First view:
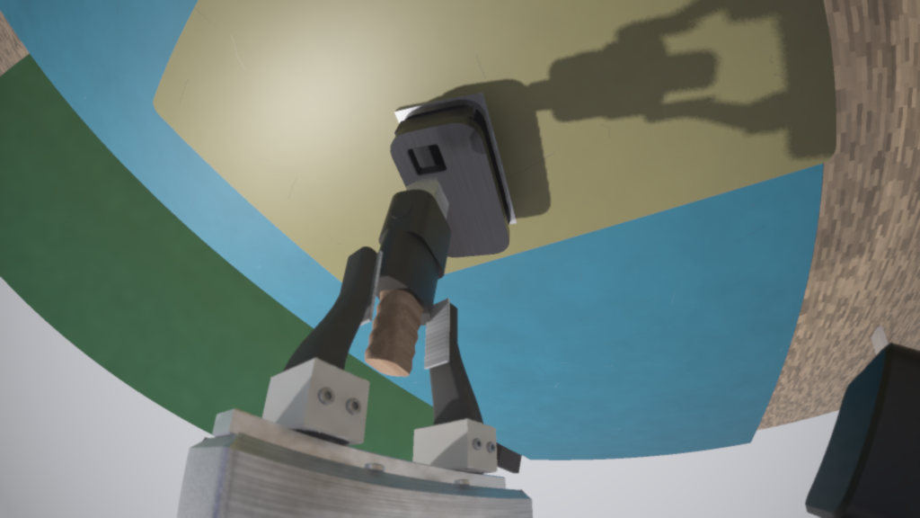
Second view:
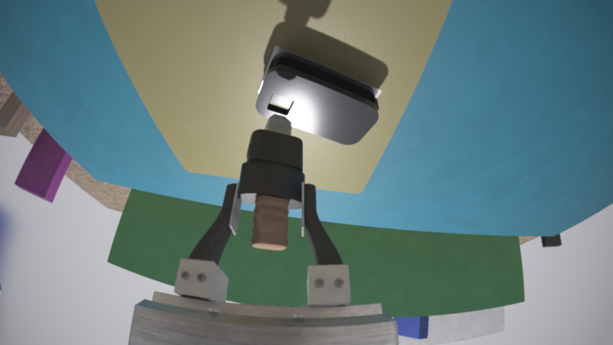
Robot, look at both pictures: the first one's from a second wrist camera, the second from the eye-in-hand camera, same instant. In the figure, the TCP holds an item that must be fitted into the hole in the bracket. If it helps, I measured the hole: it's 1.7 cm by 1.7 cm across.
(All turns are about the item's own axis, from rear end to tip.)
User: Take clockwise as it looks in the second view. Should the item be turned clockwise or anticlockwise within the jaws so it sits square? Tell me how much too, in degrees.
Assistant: Anticlockwise, 21 deg

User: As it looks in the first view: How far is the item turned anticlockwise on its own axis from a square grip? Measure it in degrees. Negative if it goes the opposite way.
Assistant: -21
